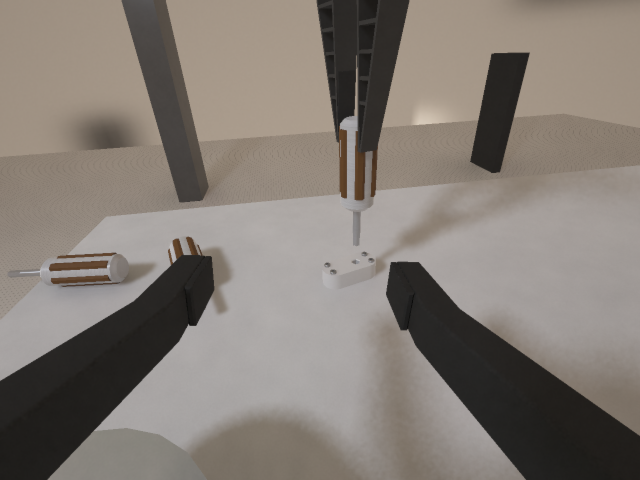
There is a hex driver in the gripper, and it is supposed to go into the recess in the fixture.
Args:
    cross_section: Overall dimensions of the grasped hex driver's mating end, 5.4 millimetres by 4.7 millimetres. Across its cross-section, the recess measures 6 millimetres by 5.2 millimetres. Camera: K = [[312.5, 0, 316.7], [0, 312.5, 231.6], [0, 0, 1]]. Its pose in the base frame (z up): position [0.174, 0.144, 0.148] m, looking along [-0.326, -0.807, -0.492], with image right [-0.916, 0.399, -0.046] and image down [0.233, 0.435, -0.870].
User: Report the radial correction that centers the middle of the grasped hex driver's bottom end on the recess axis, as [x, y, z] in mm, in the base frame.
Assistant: [0.0, -0.1, 0.0]
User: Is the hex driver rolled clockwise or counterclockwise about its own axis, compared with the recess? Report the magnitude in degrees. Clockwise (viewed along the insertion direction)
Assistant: Can't tell exactly from this view: probably between 23° clockwise and 33° counterclockwise. I'd look again from closer, or from another side.
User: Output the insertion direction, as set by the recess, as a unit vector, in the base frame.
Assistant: [0.00, 0.00, -1.00]
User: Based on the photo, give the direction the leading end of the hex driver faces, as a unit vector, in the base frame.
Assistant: [0.00, 0.00, -1.00]
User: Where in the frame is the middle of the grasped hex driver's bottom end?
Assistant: (356, 244)
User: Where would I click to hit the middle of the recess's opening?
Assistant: (355, 261)
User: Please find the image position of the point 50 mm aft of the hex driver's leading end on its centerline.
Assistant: (357, 178)
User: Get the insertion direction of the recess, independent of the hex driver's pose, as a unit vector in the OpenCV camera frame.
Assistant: [0.05, 0.87, 0.49]
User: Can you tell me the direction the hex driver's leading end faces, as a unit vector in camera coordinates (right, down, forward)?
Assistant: [0.05, 0.87, 0.49]
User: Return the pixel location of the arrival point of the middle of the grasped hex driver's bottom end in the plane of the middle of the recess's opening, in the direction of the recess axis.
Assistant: (355, 261)
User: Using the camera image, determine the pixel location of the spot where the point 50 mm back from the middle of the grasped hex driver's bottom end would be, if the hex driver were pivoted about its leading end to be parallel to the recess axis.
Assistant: (357, 178)
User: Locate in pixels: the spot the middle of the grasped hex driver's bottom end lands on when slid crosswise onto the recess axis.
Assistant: (356, 244)
